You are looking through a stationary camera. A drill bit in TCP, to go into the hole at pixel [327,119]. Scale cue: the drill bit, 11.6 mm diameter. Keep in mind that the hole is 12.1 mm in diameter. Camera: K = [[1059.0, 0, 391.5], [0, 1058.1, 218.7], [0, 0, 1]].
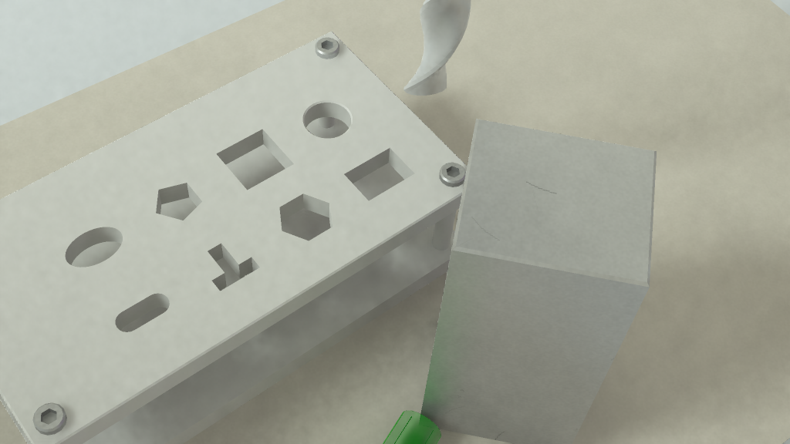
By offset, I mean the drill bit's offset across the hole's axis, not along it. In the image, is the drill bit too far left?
No
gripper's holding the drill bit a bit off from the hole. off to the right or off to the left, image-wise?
to the right
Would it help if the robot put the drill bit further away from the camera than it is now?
No
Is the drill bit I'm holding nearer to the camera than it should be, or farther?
It's farther than it should be.
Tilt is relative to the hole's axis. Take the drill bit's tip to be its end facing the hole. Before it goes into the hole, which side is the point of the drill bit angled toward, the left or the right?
It's angled toward the left.
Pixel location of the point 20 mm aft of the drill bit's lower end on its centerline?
(440, 30)
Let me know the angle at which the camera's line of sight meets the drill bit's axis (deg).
43.9 deg
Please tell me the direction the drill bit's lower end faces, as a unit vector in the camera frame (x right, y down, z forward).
[-0.15, 0.58, 0.80]
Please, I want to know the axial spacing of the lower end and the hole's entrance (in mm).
11.2 mm
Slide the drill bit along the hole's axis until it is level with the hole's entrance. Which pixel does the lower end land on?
(421, 116)
